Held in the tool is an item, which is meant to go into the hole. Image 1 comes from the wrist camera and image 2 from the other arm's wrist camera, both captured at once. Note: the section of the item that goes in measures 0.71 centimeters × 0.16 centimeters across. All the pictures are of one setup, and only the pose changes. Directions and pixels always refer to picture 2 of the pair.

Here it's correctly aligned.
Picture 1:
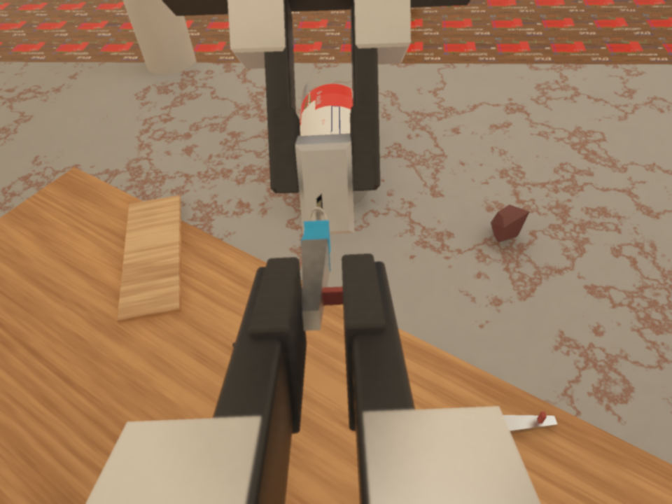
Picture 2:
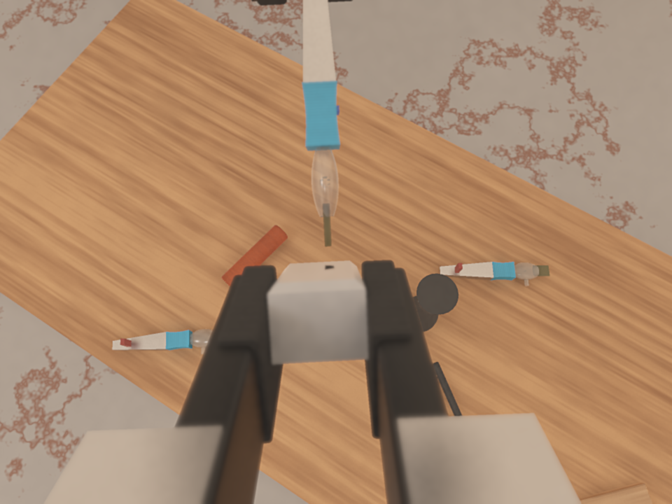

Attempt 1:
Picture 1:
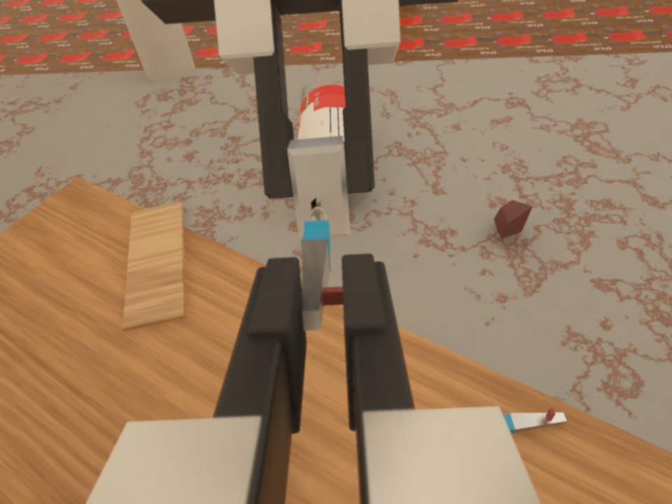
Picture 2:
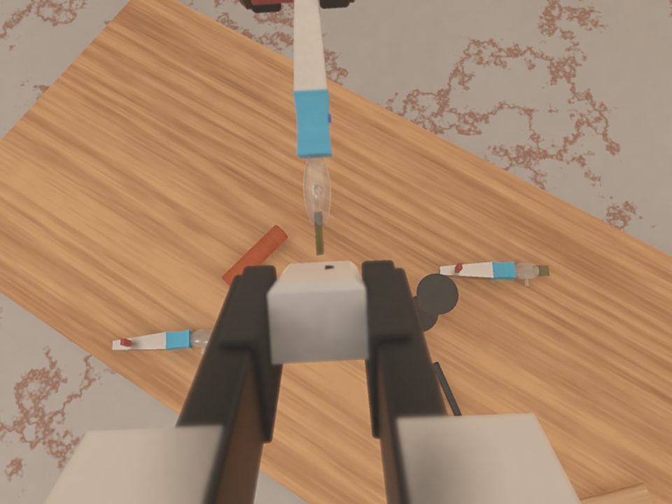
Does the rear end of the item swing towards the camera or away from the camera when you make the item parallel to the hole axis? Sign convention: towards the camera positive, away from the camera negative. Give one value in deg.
0

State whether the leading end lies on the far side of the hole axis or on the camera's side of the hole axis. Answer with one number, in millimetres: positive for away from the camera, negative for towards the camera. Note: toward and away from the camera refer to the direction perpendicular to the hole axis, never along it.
-0.6
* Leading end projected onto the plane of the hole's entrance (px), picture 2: (321, 267)
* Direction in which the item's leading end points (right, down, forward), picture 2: [0.05, 0.99, 0.10]

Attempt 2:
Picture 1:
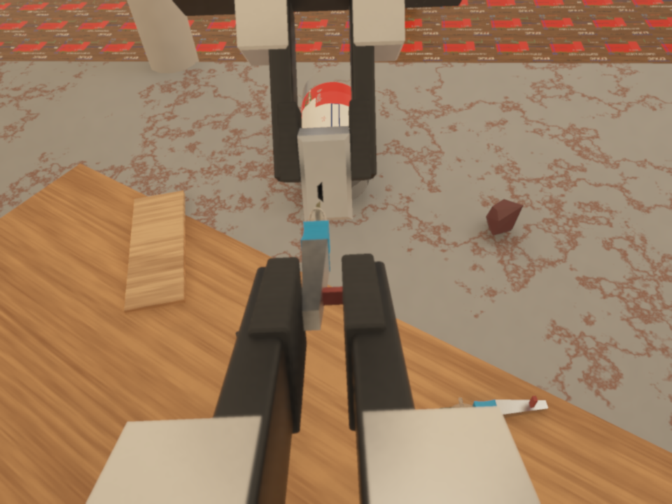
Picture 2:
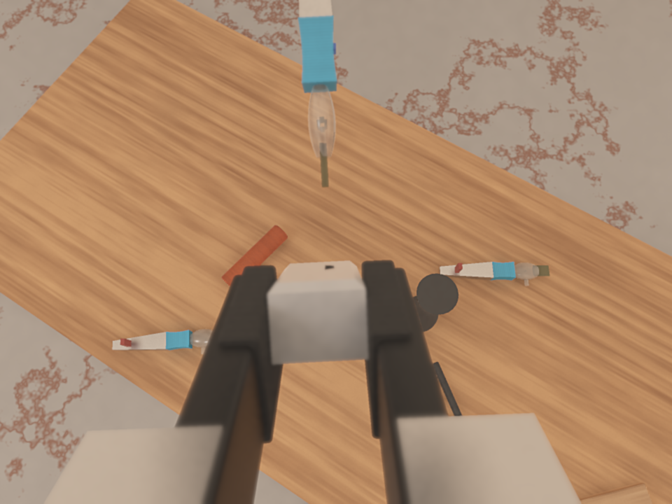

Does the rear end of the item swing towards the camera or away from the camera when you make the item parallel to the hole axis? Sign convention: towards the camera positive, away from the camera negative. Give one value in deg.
0

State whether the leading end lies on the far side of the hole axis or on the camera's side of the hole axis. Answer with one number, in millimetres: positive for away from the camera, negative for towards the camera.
0.2
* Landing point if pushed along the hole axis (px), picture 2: (329, 267)
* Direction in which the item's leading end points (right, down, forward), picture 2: [0.05, 0.99, 0.11]

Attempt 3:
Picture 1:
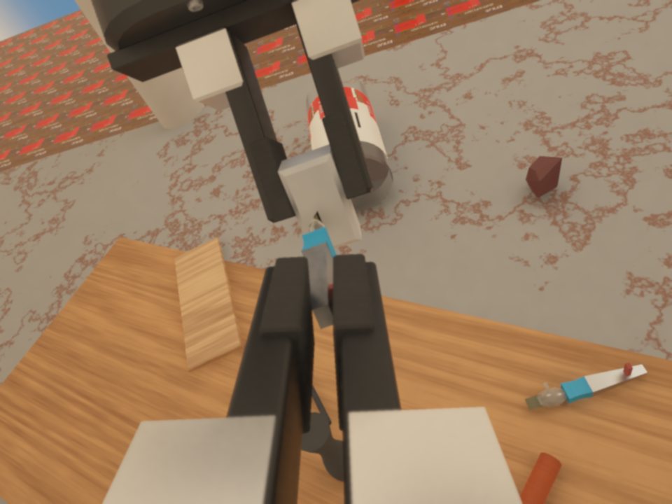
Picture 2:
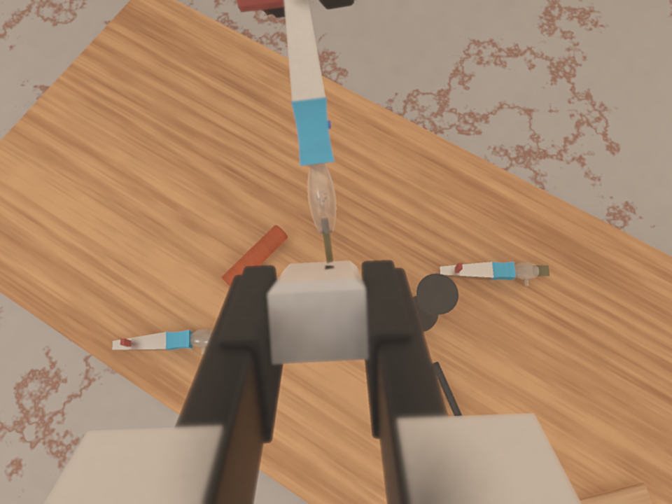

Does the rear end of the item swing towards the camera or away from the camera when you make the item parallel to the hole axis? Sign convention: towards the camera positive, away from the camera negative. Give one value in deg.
-4

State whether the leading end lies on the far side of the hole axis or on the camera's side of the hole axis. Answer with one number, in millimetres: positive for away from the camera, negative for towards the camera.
-0.1
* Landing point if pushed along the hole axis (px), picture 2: (330, 267)
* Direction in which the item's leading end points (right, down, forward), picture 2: [0.12, 0.98, 0.17]
